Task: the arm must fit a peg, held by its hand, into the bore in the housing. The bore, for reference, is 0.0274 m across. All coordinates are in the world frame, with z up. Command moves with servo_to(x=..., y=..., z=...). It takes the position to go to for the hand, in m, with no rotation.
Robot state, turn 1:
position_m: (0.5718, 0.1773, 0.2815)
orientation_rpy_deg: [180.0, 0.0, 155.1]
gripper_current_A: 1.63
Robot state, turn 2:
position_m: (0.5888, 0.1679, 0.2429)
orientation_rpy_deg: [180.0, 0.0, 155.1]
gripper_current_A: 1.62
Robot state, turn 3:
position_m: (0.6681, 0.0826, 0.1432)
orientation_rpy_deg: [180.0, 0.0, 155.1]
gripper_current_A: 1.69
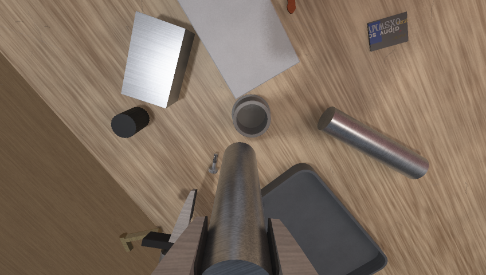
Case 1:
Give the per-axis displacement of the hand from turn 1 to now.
(0.0963, -0.0947, -0.1383)
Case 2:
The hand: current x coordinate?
0.6681
